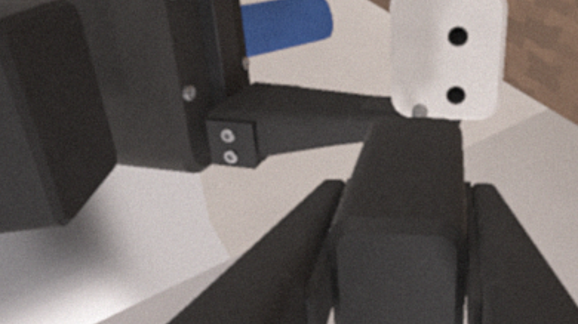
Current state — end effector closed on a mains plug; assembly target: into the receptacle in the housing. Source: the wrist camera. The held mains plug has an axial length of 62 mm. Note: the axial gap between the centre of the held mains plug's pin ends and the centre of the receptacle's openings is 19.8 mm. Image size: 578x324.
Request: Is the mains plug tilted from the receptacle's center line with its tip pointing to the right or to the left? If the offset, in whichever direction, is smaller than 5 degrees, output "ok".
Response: ok
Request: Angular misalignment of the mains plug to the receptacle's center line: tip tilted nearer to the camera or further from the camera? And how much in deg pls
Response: 0 degrees
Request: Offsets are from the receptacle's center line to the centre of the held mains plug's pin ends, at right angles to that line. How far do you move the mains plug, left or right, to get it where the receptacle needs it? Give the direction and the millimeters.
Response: 9 mm right
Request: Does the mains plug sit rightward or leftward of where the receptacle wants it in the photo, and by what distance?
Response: Leftward, 9 mm
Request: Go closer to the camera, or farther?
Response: Closer.
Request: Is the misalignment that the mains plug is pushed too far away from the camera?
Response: Yes
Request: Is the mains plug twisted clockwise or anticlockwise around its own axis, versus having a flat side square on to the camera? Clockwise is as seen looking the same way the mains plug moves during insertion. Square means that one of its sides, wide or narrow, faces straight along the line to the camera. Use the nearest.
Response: anticlockwise
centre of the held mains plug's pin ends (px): (419, 141)
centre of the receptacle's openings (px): (456, 66)
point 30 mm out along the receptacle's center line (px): (457, 102)
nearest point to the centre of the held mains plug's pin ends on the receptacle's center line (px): (457, 88)
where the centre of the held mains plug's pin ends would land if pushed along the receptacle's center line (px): (423, 114)
